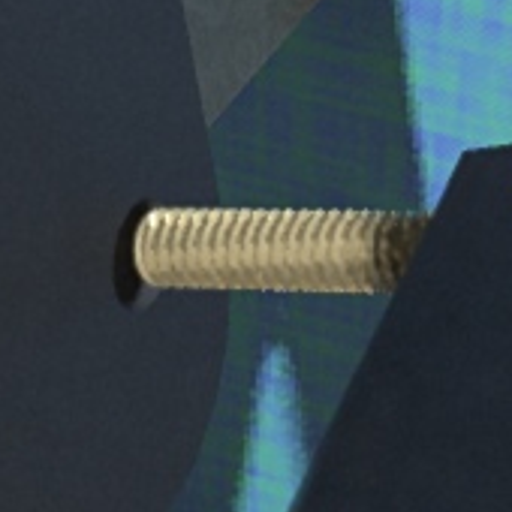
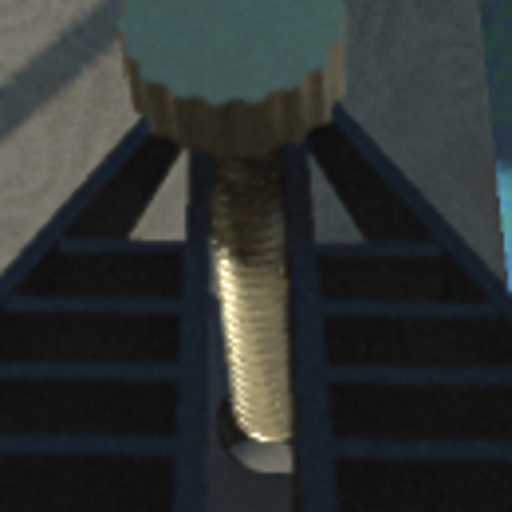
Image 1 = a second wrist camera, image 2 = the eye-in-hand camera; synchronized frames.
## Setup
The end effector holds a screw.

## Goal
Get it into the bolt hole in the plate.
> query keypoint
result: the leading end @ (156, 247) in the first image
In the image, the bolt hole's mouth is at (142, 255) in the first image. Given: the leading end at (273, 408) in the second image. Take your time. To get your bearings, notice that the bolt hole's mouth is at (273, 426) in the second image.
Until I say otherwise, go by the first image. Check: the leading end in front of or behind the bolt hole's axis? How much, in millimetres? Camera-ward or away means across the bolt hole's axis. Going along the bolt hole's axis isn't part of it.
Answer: 0.8 mm behind
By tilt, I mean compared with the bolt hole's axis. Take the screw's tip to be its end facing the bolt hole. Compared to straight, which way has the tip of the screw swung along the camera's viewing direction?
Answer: Away from the camera
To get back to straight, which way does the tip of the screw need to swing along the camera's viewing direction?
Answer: Toward the camera
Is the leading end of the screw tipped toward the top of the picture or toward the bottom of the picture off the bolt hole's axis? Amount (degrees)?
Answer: 5° down
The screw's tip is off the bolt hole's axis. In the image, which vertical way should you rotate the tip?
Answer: Up
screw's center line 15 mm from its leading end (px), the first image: (329, 250)
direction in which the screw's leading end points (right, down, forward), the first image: [-0.90, 0.03, 0.43]
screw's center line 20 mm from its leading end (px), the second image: (255, 237)
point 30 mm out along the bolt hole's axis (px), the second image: (315, 143)
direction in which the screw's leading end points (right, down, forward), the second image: [0.08, 0.76, 0.64]
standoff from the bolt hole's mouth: 0.6 mm
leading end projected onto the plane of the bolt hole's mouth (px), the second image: (272, 413)
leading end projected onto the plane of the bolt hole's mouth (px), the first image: (149, 246)
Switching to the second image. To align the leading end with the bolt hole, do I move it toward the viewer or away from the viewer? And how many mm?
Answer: 1.1 mm toward
